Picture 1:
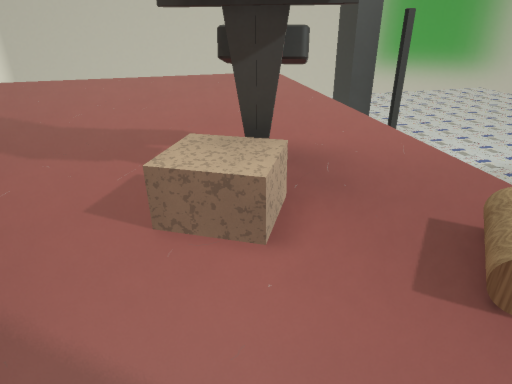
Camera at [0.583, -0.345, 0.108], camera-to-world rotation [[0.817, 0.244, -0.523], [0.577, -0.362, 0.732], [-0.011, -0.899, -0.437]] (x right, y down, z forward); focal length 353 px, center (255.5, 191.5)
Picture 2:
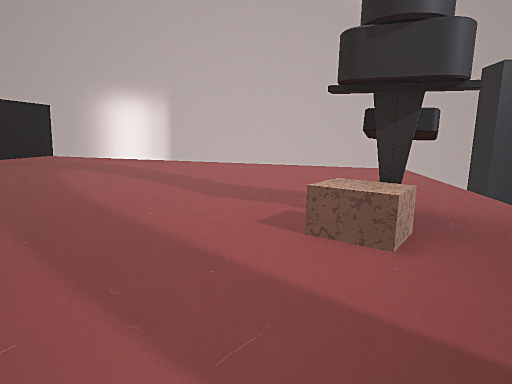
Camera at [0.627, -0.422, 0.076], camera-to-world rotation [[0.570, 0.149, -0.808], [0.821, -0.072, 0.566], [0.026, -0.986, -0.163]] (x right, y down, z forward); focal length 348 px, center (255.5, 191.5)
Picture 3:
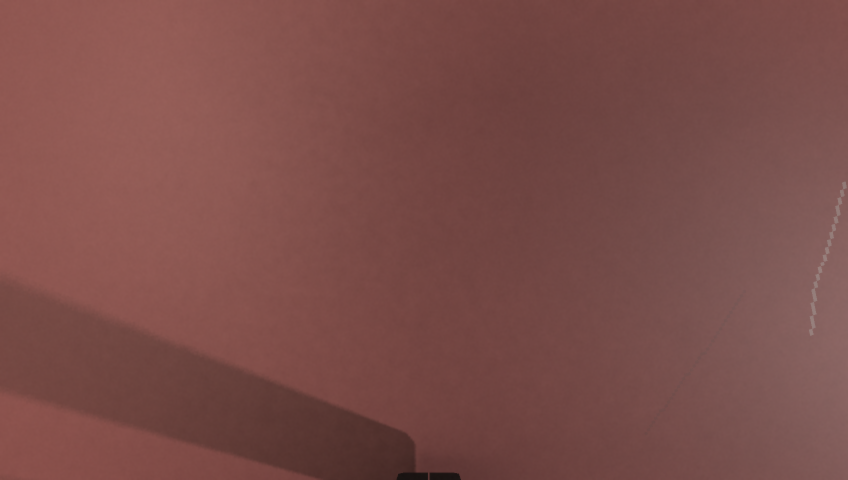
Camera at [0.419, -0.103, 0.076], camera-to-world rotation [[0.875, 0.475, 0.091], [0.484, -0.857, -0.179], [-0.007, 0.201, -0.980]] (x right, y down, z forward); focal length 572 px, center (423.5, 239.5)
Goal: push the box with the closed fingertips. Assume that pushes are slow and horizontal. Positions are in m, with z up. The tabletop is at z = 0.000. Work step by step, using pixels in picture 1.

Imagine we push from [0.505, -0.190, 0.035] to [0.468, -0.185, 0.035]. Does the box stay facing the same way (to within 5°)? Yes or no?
Center of mass: [223, 182]
Path: [306, 173] to [254, 157]
Looking along the push, its line passes 0.014 m right of the center of mass.
Pushing on the right turns it counterclockwise.
Answer: No
